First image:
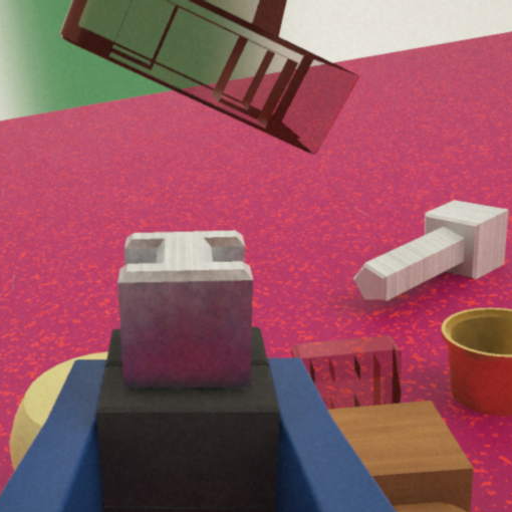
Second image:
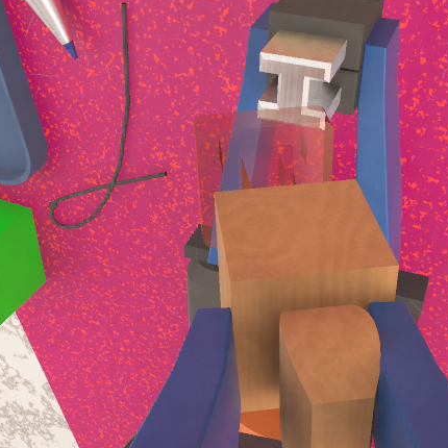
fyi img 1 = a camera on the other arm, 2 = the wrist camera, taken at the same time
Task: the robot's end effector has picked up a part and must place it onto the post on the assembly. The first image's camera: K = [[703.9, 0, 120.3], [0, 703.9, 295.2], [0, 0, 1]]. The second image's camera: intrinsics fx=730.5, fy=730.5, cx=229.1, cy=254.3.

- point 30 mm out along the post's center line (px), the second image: [253, 149]
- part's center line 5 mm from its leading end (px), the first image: [201, 42]
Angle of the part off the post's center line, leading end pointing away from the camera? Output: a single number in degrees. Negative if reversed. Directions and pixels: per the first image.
-3
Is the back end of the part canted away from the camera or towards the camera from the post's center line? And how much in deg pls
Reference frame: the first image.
3° away
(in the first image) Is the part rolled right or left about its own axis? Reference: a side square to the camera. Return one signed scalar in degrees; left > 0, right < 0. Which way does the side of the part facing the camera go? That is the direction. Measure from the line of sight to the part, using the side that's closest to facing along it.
-6
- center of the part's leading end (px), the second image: [260, 168]
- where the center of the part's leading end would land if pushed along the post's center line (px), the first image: [186, 270]
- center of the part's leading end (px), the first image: [182, 82]
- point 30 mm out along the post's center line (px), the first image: [180, 31]
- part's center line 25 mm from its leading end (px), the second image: [277, 227]
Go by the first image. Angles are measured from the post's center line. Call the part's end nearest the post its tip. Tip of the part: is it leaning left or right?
Left.
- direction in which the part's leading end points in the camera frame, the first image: [-0.40, 0.84, 0.37]
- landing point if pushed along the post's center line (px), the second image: [290, 122]
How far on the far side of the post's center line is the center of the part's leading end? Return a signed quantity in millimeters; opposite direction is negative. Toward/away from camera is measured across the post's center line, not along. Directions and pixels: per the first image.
-8
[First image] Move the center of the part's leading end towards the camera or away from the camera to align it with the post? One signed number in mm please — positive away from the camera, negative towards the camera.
+8
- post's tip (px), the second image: [291, 93]
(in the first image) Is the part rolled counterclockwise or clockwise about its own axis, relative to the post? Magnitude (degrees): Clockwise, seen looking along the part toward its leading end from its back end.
3° counterclockwise
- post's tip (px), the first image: [184, 249]
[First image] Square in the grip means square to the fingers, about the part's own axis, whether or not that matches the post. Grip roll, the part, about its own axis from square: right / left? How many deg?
3° left
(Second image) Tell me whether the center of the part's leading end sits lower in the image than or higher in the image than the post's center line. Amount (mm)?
8 mm lower
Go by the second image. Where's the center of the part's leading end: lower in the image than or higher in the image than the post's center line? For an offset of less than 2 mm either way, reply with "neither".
lower
